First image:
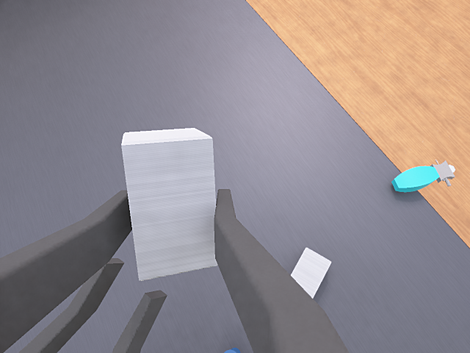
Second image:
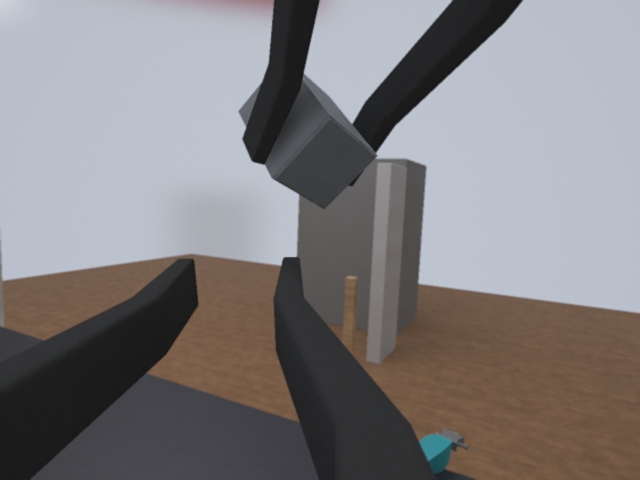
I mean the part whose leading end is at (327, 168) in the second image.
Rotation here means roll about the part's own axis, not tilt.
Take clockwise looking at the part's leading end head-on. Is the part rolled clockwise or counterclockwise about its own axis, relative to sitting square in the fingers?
Clockwise
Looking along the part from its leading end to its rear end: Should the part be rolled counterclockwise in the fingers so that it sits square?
Yes
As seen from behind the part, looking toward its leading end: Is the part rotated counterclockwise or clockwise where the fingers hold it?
Counterclockwise
